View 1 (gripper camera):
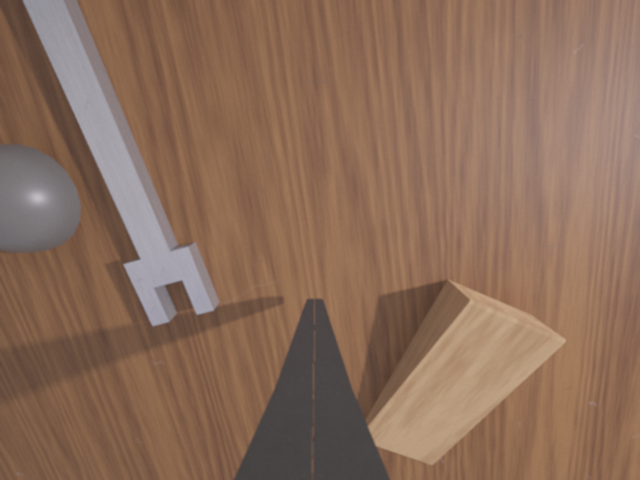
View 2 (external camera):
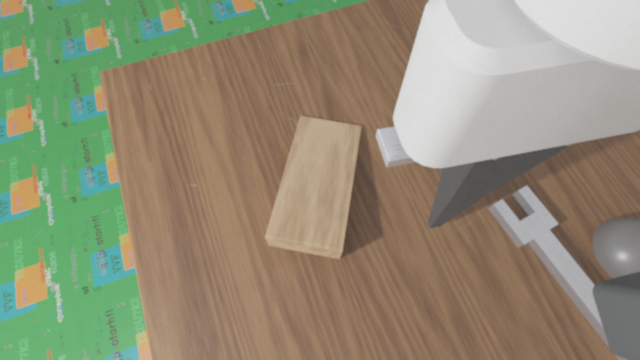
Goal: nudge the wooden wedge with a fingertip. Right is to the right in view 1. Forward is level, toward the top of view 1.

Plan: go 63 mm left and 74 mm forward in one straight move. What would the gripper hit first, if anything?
Nothing
